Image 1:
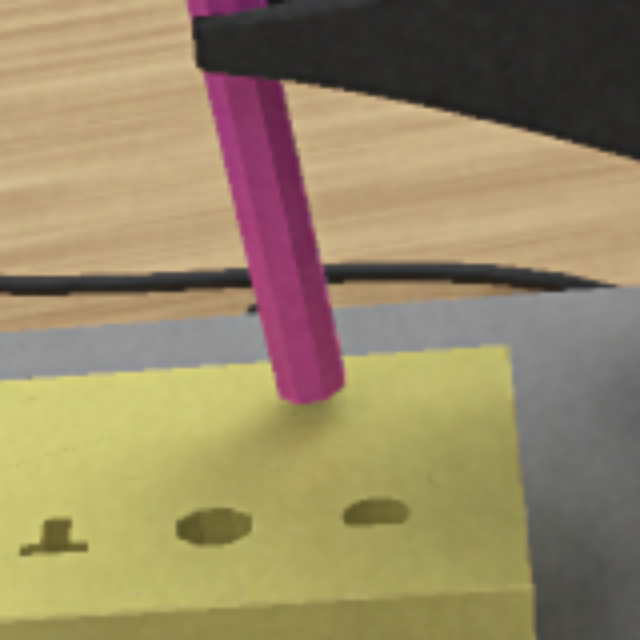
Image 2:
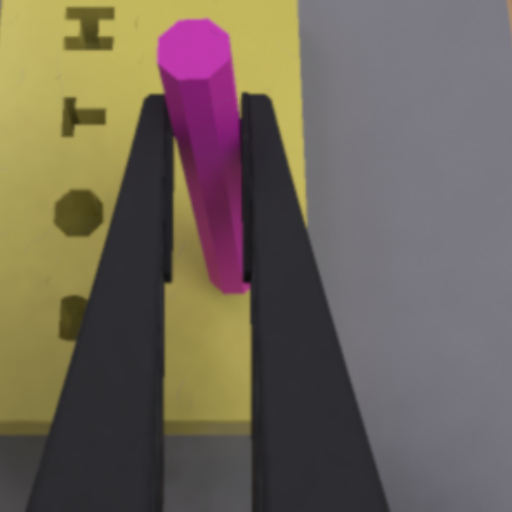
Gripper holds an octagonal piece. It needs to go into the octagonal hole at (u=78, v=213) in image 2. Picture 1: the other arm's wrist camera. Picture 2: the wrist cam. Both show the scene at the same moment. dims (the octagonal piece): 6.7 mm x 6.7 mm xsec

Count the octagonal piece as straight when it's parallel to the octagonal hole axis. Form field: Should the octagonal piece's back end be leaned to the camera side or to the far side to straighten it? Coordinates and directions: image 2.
The back end should be leaned 7.4° to the camera side.

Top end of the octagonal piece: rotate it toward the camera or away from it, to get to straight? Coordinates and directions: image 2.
Toward

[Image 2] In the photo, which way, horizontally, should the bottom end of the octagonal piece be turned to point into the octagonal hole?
Left

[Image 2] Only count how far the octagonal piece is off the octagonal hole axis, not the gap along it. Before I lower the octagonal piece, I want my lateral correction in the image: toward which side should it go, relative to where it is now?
The left.

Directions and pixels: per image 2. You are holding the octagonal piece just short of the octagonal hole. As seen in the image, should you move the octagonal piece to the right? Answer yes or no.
No

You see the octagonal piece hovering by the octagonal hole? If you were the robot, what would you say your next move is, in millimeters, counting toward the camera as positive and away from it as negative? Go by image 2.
-12.8 mm

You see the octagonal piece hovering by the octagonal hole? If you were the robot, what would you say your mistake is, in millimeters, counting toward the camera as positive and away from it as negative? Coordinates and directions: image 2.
+12.8 mm

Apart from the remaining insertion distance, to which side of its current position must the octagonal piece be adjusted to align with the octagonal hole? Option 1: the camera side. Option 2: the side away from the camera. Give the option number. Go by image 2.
2
